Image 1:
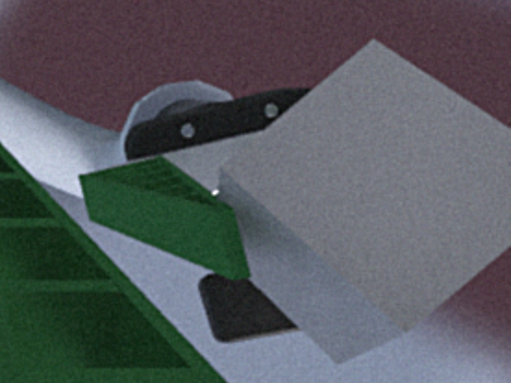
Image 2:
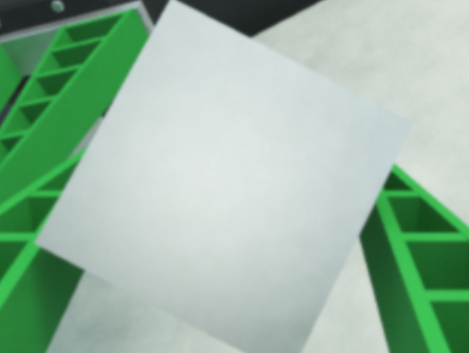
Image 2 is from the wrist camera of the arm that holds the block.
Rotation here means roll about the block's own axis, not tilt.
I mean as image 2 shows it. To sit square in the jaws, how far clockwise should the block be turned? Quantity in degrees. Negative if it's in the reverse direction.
-27

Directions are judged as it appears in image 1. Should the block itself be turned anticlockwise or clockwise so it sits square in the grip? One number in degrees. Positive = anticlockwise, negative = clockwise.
-27

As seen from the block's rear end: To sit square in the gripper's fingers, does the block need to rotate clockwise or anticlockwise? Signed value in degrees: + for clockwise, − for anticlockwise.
-27
